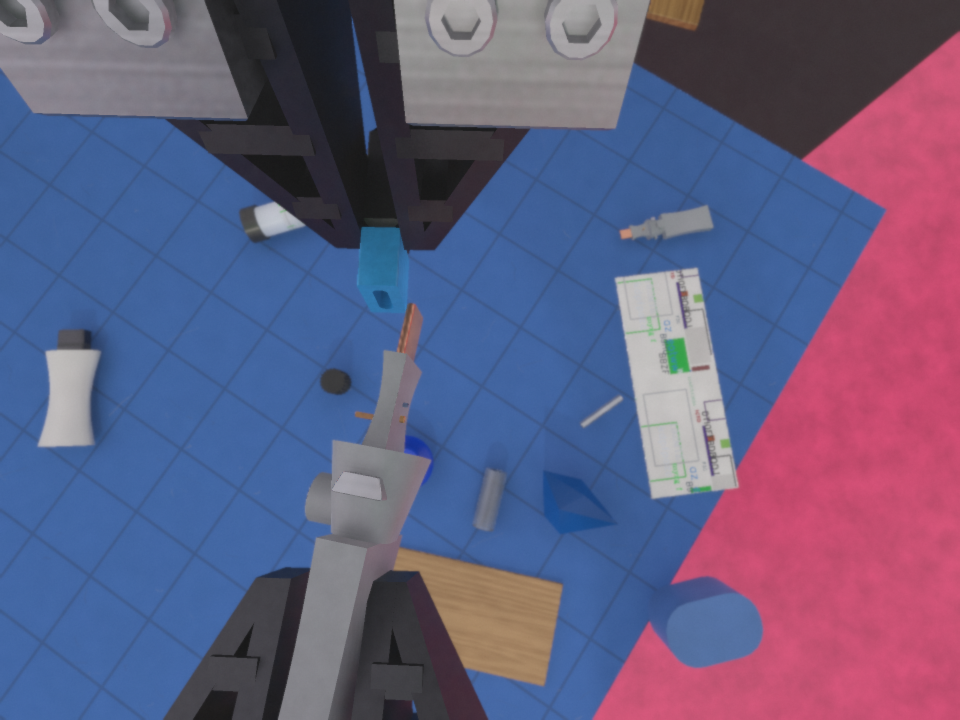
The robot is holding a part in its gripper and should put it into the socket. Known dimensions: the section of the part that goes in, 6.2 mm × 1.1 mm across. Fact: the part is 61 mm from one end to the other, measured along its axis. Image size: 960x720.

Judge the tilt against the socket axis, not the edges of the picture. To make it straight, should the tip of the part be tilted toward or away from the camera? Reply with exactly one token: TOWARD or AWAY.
AWAY

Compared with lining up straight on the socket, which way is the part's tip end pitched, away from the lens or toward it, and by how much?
Toward the lens, 2°

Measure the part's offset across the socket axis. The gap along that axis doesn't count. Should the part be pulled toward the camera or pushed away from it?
pushed

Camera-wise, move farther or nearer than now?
Farther

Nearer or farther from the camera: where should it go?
farther

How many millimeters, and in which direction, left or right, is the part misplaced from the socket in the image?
4.4 mm, right

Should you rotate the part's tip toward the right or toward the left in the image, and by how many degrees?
Toward the left, 9°

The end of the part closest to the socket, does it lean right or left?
It leans right.

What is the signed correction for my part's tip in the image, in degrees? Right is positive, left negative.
-9°
